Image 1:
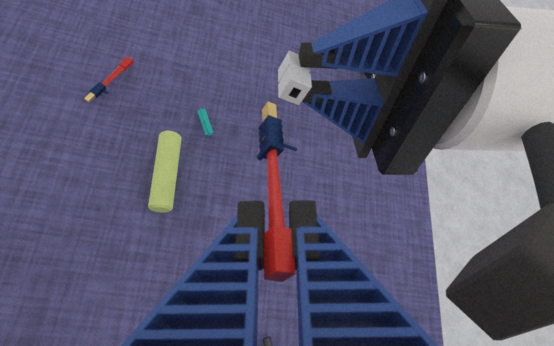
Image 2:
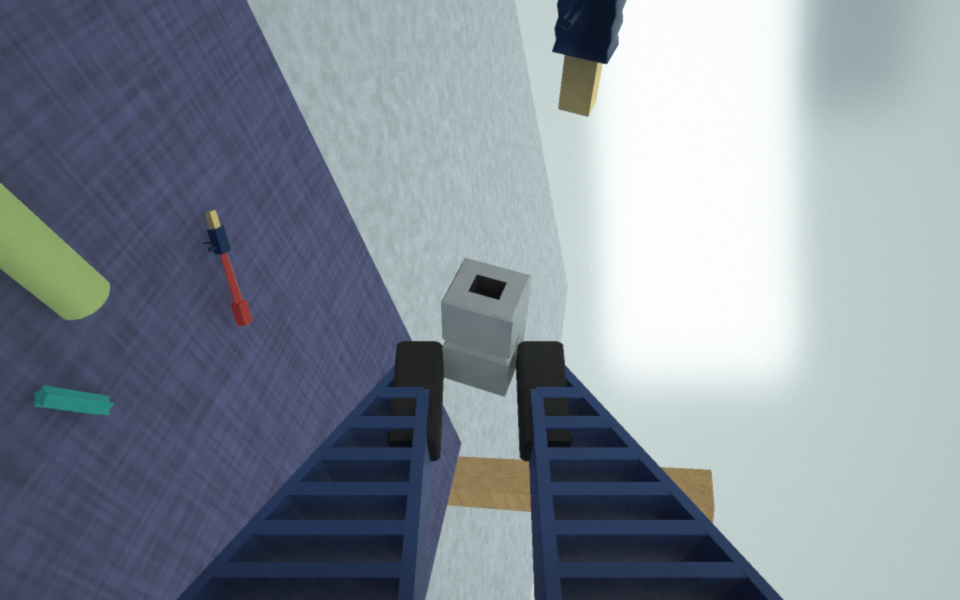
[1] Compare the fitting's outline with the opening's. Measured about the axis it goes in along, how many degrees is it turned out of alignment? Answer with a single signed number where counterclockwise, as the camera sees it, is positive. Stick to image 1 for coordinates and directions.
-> -5 degrees

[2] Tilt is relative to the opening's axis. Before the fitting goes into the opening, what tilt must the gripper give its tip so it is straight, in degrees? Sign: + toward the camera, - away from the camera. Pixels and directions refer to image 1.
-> -2°

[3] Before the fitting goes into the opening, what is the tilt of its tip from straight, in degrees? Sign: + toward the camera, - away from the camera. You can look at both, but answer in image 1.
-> +2°

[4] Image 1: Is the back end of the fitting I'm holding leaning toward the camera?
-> No.

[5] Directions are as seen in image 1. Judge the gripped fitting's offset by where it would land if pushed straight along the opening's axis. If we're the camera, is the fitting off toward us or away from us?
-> toward us

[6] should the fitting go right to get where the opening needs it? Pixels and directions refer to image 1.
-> yes

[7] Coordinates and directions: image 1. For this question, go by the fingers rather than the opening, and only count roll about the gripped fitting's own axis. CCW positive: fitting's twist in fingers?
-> -31°

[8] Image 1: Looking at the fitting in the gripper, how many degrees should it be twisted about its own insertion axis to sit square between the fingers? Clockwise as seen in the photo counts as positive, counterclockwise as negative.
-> -31°

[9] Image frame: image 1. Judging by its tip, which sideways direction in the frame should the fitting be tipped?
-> Right

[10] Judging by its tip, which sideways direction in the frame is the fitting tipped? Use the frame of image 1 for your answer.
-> Left
